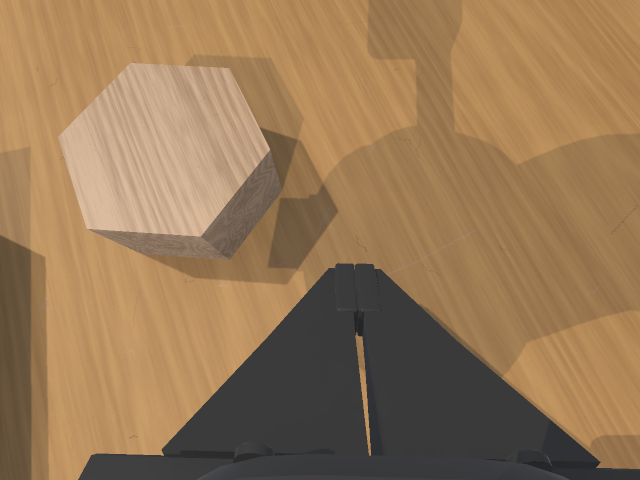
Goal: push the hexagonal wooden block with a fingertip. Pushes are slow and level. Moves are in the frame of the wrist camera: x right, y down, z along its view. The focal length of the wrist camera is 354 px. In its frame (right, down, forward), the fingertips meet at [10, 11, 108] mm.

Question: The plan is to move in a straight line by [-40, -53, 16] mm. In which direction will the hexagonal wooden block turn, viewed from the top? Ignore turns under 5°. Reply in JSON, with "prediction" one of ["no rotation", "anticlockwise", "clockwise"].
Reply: {"prediction": "anticlockwise"}
